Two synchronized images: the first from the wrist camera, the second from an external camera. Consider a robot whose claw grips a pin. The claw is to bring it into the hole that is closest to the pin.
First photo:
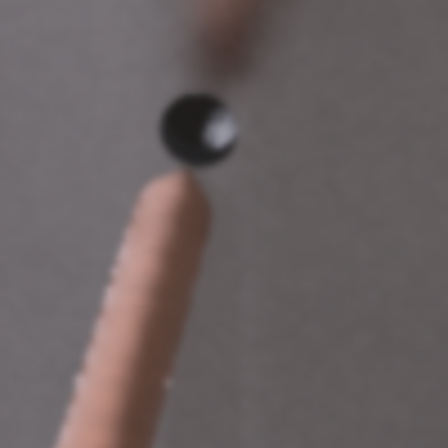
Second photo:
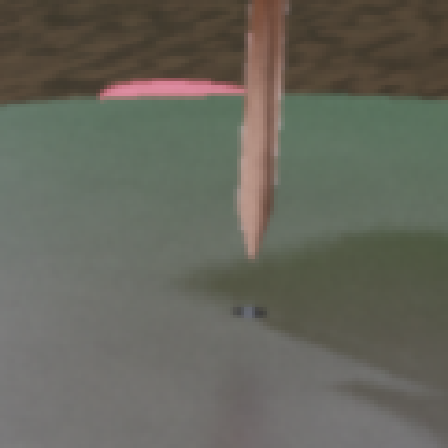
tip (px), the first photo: (186, 172)
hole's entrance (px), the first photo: (198, 130)
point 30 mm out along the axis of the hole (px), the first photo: (133, 350)
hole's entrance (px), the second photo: (249, 312)
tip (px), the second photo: (252, 258)
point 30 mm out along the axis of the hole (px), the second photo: (265, 61)
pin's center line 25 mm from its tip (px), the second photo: (265, 46)
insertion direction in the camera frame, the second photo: [-0.02, 0.95, 0.30]
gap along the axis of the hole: 7 mm
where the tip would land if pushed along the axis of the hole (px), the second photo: (249, 312)
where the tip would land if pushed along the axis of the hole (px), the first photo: (199, 129)
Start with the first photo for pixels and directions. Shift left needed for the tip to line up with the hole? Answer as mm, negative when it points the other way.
0
